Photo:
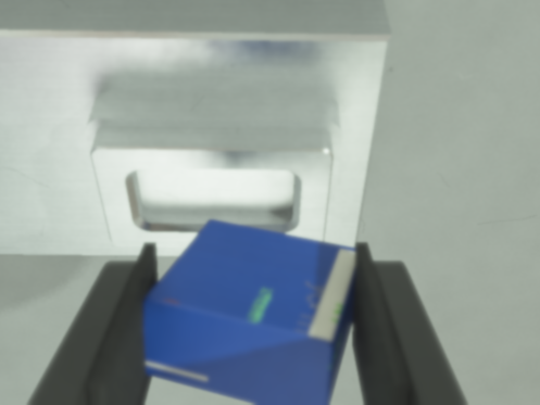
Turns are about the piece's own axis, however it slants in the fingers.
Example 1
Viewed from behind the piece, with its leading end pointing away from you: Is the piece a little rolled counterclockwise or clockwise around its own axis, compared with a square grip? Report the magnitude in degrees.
Clockwise, 4°
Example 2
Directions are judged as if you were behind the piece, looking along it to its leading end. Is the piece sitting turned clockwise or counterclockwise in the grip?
Clockwise
